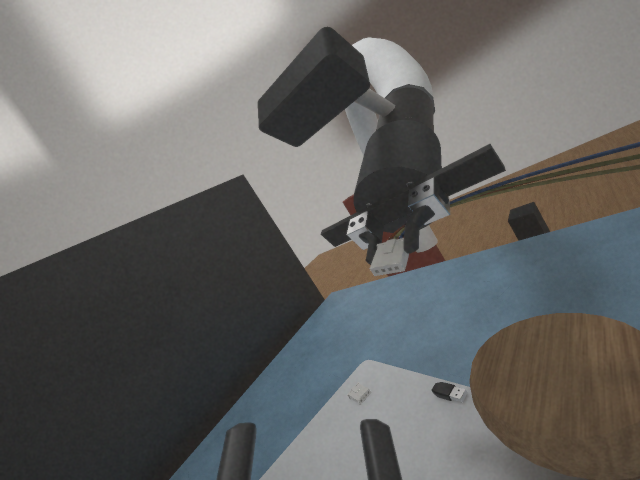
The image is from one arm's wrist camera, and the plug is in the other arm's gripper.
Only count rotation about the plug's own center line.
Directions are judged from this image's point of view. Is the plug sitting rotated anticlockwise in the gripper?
No
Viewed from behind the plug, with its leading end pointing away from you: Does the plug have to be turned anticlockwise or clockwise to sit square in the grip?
Clockwise
